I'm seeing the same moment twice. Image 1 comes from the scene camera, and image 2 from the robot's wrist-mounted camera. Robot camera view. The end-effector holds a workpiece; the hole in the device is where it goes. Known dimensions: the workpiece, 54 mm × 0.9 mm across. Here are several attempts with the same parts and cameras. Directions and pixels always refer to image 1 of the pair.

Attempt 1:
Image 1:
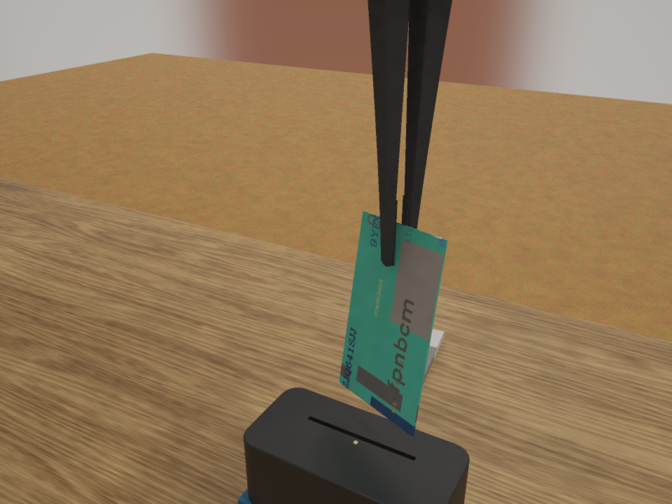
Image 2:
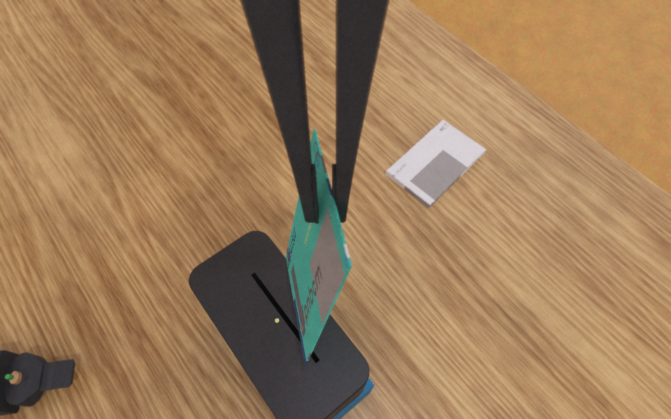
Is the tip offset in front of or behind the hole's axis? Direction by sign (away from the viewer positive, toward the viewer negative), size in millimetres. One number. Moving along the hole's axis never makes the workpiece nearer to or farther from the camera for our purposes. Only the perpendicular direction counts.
3.2
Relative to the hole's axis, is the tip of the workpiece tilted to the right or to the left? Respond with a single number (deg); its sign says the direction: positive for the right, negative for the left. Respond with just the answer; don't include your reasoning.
-6
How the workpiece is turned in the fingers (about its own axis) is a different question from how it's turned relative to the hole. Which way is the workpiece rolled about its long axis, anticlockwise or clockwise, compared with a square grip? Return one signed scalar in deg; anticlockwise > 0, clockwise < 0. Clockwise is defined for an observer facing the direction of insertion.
13
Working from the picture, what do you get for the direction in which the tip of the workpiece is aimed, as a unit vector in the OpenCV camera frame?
[-0.13, 0.96, 0.23]

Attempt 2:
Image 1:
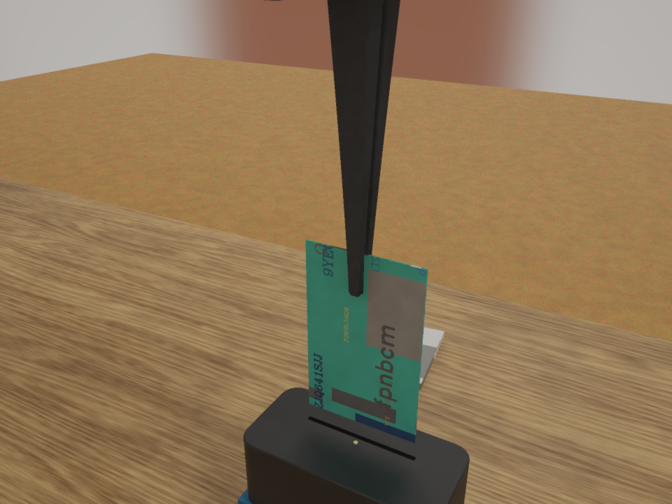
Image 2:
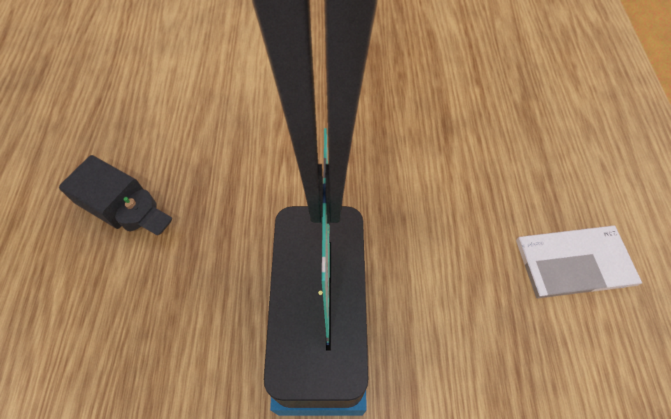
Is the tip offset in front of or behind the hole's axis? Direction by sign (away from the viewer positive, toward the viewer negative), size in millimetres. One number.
0.0
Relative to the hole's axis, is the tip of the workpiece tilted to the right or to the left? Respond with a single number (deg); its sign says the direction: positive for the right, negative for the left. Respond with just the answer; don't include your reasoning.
0
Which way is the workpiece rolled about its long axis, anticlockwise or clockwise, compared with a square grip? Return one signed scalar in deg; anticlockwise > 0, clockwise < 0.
0
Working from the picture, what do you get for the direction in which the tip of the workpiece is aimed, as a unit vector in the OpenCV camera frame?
[0.00, 0.90, 0.44]

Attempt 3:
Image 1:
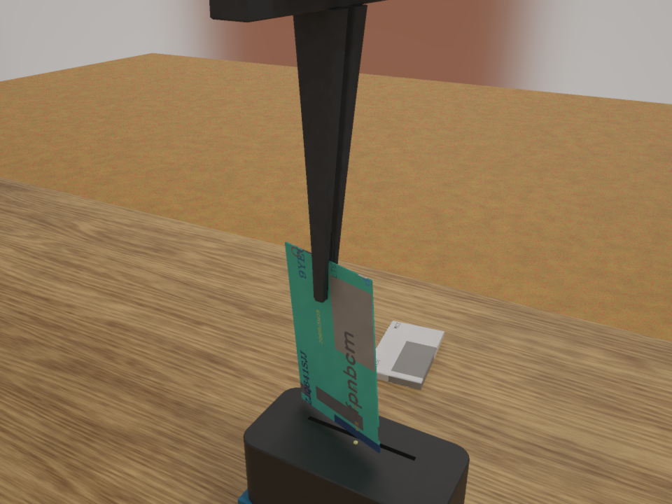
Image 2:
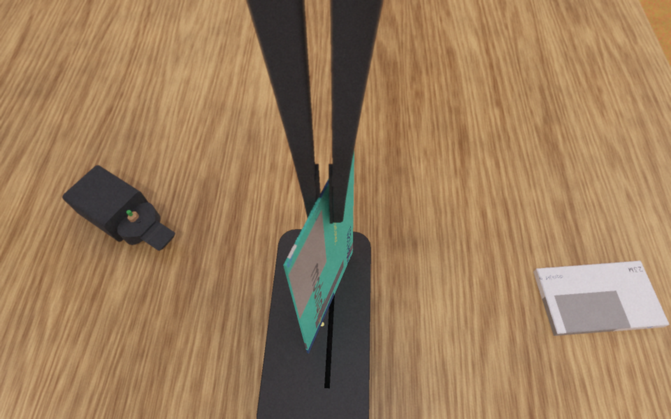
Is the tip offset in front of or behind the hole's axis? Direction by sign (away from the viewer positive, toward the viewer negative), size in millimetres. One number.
4.9
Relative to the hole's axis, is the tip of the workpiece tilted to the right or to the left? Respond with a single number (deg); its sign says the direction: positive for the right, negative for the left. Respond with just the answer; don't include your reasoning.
4
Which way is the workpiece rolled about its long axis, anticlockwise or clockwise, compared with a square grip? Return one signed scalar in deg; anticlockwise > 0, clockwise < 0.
-22
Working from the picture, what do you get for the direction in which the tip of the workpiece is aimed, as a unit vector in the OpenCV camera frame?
[0.06, 0.90, 0.42]

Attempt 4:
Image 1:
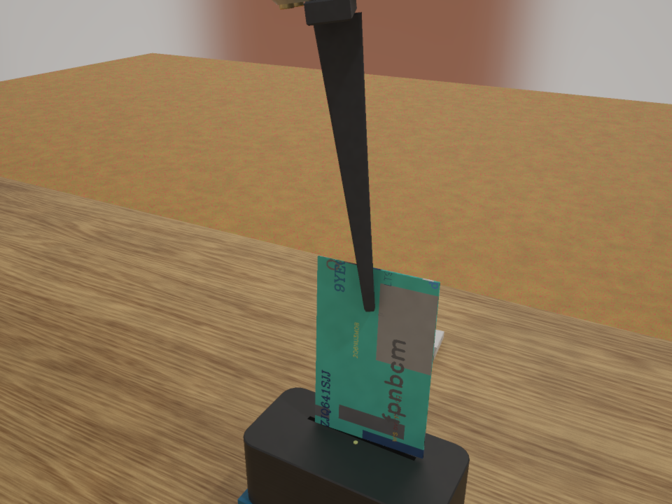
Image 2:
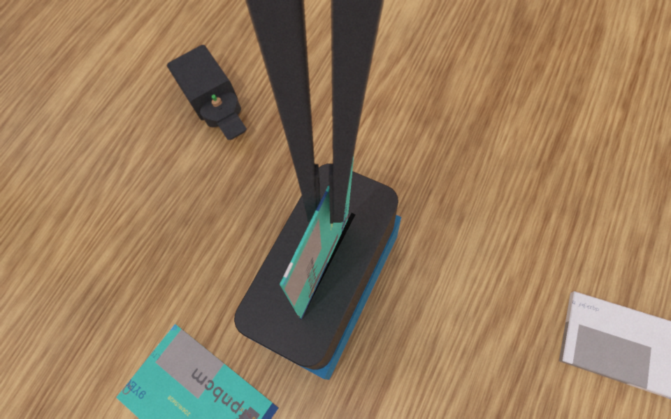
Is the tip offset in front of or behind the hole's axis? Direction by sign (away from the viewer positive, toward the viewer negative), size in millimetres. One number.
-1.9
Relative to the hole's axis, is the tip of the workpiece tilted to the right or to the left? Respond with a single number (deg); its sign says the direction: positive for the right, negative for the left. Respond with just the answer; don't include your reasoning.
-1
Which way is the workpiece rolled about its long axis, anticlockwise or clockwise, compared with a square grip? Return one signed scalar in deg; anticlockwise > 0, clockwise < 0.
-24
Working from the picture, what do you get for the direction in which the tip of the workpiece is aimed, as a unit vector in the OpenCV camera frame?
[-0.03, 0.93, 0.38]

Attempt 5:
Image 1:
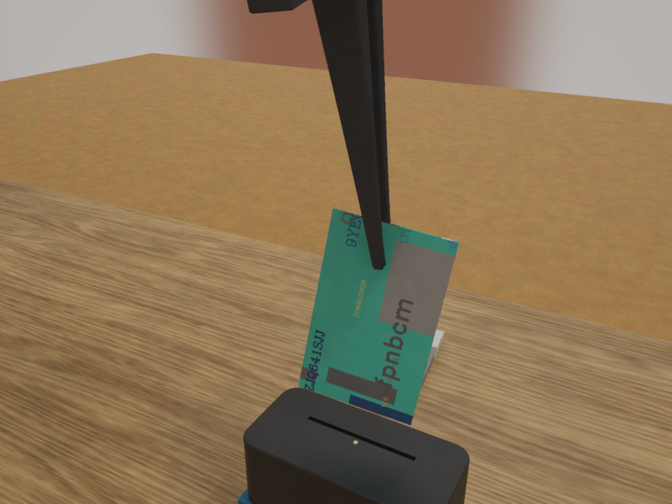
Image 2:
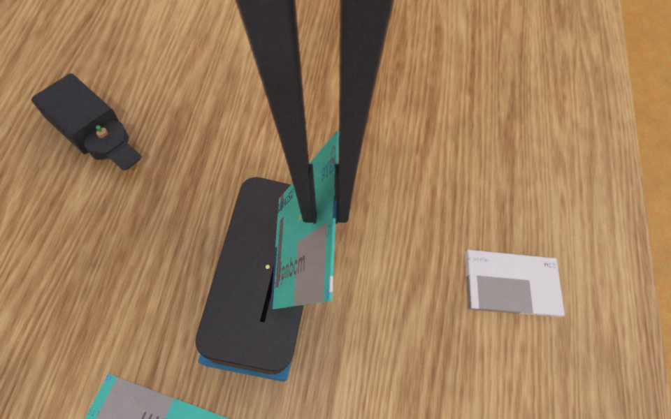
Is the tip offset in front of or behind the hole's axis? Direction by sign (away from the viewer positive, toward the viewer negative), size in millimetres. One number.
0.5
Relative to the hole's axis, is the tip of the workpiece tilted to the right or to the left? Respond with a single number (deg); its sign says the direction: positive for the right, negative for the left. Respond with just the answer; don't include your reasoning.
-10
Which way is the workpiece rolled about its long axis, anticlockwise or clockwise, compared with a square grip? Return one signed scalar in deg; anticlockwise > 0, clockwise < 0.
-2
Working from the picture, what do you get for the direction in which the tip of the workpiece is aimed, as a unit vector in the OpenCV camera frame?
[-0.19, 0.93, 0.30]

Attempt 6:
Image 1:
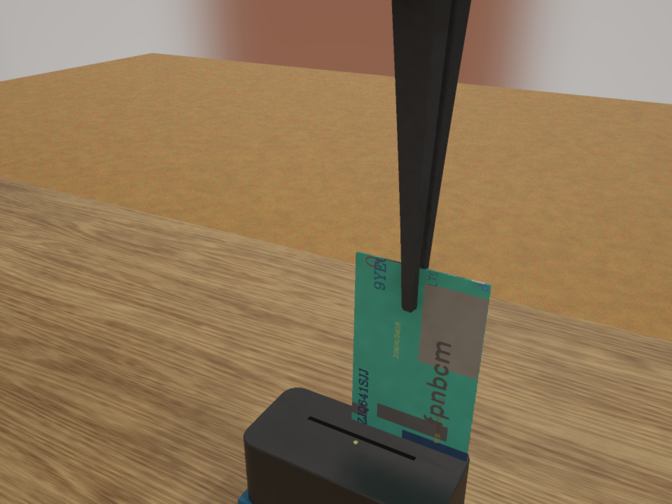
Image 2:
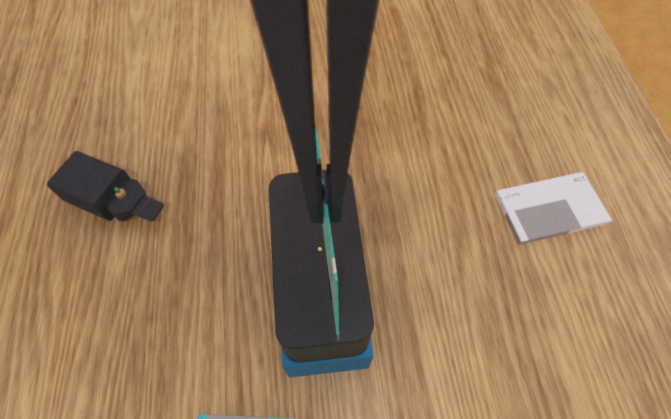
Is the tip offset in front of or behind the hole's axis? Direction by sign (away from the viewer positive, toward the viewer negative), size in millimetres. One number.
-9.9
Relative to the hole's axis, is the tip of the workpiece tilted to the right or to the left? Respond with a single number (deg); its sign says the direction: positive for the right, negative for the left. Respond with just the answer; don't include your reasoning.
-1
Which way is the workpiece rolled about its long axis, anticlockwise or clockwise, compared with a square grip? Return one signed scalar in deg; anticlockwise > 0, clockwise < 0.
7
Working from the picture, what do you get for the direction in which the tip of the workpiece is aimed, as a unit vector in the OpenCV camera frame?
[-0.01, 0.89, 0.46]
